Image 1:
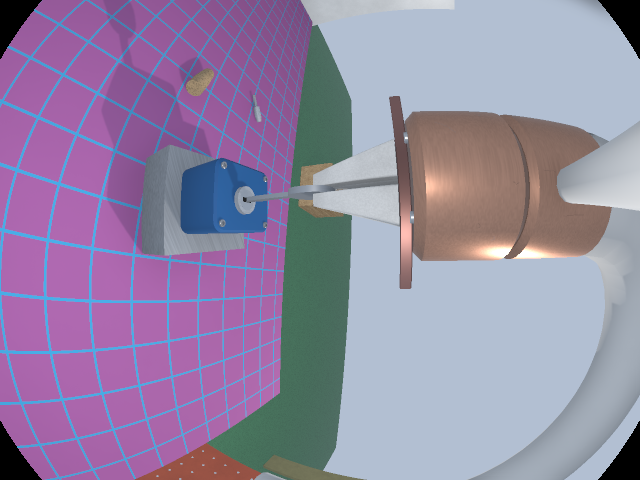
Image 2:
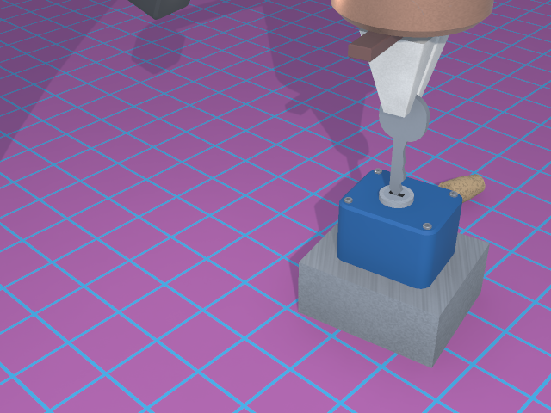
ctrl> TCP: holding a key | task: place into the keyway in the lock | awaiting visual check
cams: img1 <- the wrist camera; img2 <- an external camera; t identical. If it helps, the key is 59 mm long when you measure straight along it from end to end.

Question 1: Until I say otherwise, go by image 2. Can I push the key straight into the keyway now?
Yes. It's lined up and straight, so guide it straight in.
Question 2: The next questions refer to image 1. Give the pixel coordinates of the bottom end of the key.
(247, 200)
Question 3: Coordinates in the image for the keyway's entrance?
(247, 200)
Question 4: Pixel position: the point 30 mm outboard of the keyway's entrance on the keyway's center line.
(286, 195)
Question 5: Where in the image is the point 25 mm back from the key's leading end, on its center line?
(279, 196)
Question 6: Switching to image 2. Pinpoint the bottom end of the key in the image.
(396, 193)
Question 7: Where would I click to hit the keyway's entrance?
(396, 193)
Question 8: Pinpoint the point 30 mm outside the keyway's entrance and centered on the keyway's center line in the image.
(401, 144)
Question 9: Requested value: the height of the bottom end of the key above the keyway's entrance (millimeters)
0.2
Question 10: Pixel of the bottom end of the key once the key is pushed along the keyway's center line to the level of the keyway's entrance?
(396, 193)
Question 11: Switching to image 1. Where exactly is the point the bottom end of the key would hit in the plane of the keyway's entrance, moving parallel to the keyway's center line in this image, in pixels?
(247, 200)
